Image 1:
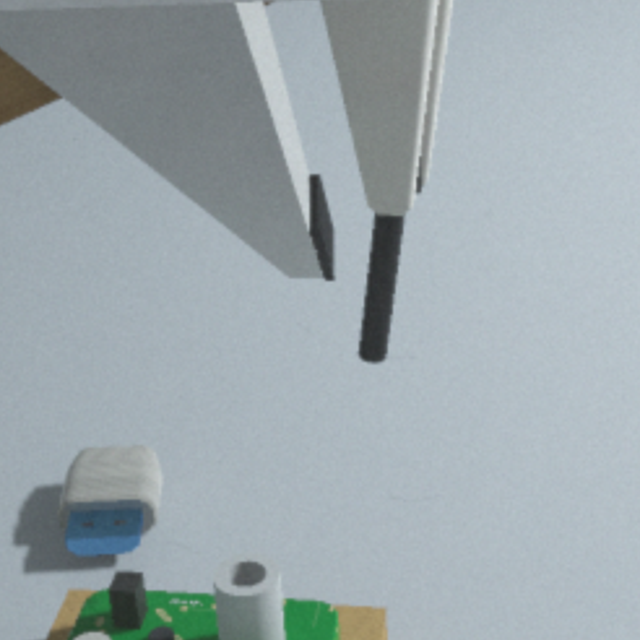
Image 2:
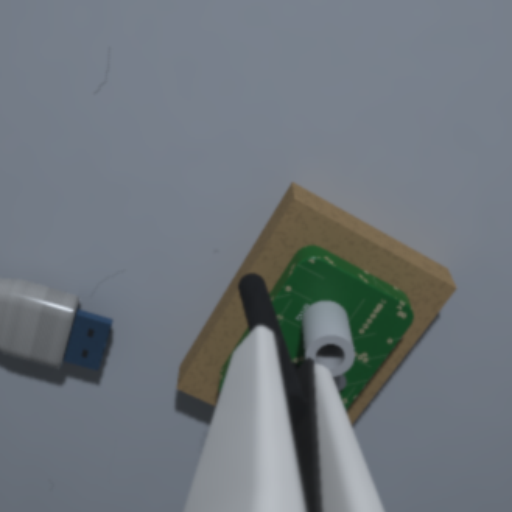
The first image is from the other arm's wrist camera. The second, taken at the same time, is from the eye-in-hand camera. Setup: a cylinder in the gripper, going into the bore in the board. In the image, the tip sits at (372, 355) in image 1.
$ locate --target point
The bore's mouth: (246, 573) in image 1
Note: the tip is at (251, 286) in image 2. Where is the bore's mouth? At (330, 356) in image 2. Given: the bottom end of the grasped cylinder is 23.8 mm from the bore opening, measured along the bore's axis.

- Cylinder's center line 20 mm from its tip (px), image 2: (267, 336)
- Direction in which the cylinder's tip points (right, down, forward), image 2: [-0.14, -0.46, 0.87]
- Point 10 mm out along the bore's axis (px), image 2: (334, 382)

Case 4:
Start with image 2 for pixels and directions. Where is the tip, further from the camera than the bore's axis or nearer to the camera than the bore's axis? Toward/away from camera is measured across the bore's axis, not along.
Nearer

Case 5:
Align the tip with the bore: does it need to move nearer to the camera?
No
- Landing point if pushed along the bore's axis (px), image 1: (374, 473)
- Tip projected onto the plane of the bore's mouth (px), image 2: (251, 230)
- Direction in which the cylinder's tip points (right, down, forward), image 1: [-0.12, 0.80, 0.59]
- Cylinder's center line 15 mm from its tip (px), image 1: (382, 277)

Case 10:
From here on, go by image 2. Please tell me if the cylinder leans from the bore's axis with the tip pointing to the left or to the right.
Left

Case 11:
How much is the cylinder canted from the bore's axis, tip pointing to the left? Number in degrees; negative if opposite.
6.9
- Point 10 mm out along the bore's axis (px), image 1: (242, 523)

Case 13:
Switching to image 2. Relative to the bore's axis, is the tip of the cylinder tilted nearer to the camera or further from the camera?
Further

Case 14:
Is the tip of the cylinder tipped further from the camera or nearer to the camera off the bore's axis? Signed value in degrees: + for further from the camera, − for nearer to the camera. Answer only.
4.0
